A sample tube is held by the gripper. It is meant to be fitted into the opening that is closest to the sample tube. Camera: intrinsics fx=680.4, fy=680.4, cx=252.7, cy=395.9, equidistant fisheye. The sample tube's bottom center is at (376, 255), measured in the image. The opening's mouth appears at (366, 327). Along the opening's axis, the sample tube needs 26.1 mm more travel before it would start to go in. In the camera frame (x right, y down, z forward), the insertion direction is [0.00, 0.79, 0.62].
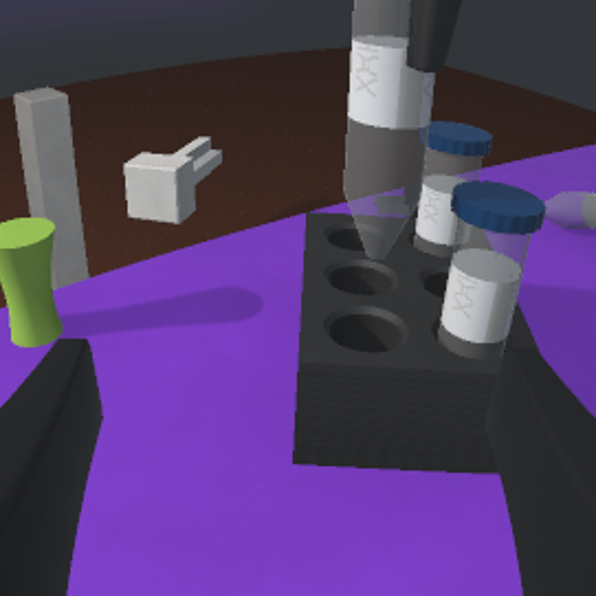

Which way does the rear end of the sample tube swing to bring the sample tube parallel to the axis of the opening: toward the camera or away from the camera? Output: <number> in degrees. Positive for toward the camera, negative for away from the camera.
0.0
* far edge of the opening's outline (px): (368, 309)
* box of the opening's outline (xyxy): [329, 308, 403, 348]
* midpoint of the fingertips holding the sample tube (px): (401, 58)
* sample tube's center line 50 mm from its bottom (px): (390, 92)
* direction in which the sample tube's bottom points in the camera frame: [0.00, 0.79, 0.62]
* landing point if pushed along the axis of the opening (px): (367, 328)
